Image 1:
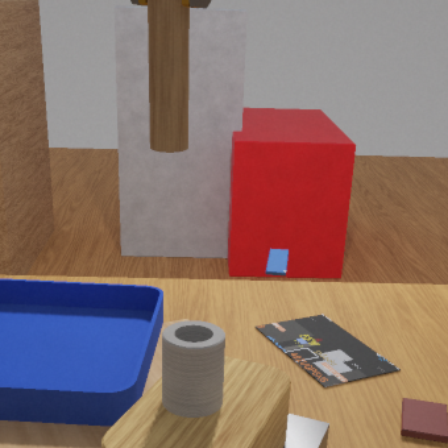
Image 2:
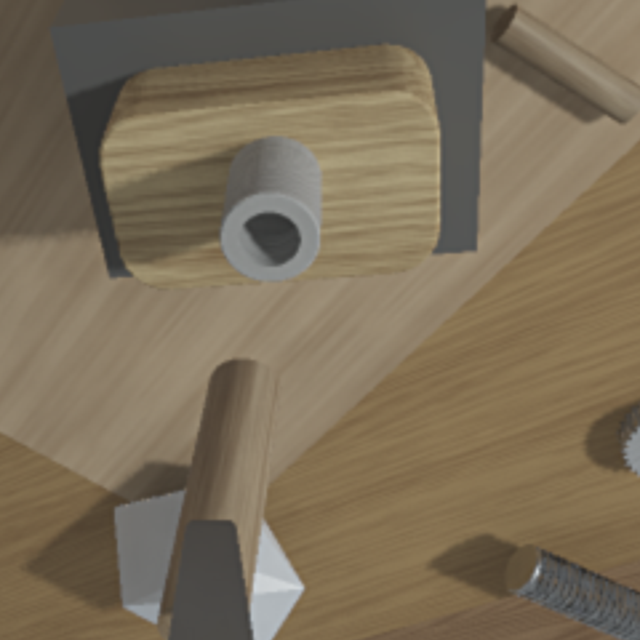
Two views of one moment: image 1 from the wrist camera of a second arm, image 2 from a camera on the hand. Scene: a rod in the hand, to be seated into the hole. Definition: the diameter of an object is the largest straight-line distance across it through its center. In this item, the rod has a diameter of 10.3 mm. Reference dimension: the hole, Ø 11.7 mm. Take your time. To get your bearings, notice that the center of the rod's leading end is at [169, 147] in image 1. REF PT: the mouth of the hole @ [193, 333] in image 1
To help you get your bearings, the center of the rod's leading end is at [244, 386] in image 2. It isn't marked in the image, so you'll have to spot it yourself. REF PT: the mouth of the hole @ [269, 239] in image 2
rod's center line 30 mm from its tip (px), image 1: [168, 27]
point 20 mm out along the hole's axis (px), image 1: [194, 270]
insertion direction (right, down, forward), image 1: [-0.03, 0.91, 0.42]
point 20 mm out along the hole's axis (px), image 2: [264, 300]
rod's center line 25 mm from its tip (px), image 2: [222, 514]
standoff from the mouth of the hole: 54.2 mm
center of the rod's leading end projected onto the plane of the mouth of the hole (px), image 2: [263, 200]
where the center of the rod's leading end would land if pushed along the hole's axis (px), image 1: [168, 328]

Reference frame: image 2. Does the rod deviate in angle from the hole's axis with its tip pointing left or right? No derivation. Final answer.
right

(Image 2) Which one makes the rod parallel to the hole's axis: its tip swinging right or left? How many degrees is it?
left, 3°

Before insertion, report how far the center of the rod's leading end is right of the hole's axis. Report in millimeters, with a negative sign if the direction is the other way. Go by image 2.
-1.8

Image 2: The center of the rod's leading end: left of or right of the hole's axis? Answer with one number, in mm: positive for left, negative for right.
+1.8

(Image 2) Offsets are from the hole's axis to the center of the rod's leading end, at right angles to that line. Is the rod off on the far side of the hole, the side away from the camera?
No

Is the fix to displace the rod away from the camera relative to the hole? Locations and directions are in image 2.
Yes

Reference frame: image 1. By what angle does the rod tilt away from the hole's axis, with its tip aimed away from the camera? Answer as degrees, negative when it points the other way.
+3

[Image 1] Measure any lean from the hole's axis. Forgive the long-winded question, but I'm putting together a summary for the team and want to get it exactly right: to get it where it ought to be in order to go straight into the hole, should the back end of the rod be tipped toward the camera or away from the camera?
Away
